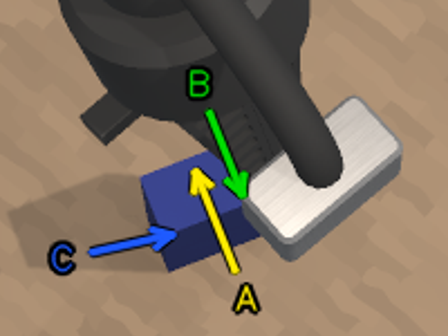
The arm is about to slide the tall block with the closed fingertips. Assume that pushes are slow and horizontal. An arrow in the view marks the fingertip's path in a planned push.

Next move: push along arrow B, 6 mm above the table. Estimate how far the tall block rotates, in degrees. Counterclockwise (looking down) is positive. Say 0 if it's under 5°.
-20
